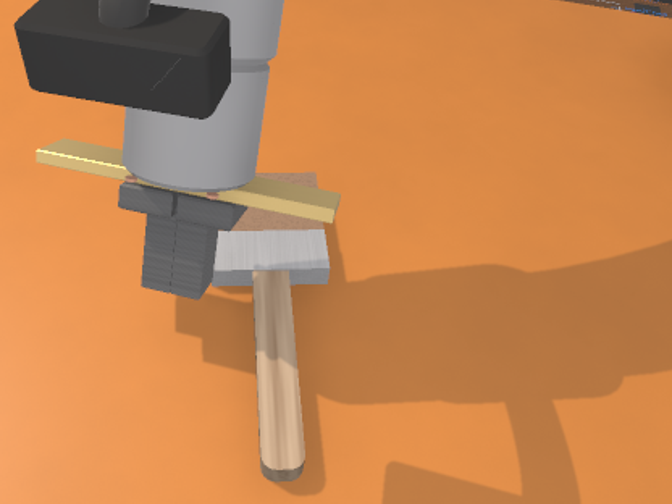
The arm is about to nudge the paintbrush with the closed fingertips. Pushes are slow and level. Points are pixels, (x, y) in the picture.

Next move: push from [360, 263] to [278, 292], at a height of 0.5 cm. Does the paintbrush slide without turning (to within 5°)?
No.
